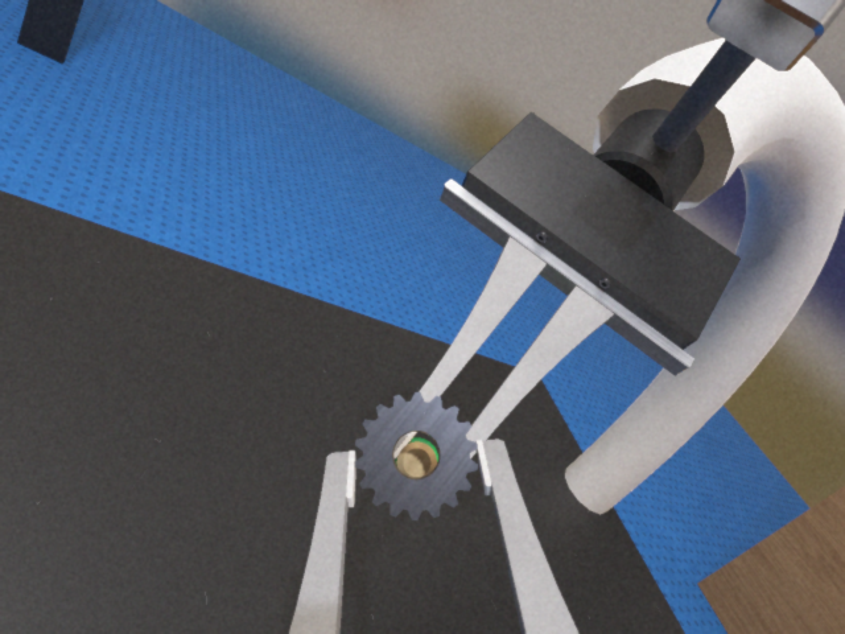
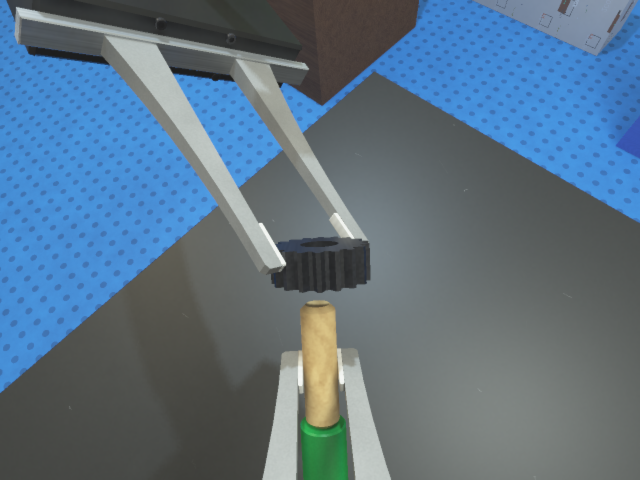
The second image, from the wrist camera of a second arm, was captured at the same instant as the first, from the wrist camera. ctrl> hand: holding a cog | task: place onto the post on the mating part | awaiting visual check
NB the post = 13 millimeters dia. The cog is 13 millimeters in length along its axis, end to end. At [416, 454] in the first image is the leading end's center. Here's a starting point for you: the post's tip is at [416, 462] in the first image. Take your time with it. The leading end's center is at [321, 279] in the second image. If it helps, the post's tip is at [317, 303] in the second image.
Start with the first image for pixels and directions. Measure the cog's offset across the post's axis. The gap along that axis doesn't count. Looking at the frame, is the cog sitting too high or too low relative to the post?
Too high

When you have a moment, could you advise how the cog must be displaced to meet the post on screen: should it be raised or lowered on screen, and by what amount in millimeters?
Lowered, 2.5 mm

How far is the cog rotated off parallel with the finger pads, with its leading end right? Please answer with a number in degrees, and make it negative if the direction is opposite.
0

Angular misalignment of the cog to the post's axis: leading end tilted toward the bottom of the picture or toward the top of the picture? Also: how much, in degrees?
0°

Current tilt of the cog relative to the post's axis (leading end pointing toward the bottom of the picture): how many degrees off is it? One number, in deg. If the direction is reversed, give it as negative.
0
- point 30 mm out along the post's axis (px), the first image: [417, 464]
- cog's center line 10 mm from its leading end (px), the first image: [416, 454]
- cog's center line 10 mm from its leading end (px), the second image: [319, 252]
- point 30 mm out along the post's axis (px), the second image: [313, 222]
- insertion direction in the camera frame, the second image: [0.05, 0.99, 0.15]
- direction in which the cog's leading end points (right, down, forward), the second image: [0.05, 0.99, 0.15]
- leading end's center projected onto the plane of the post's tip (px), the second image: [322, 304]
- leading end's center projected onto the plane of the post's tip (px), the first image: [416, 454]

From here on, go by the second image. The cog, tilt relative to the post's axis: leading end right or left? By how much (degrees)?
0°

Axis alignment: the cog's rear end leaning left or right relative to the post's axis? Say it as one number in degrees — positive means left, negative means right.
0
